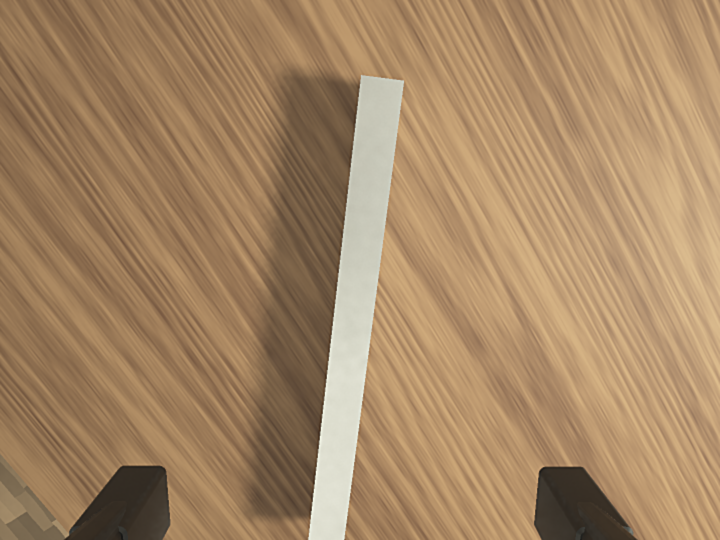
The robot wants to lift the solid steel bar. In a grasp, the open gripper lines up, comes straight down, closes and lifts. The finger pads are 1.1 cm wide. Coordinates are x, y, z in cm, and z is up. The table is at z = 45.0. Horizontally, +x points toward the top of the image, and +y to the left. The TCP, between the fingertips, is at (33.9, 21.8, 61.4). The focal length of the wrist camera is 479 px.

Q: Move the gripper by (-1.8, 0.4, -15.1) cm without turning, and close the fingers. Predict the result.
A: It's held firmly, and lifts cleanly.
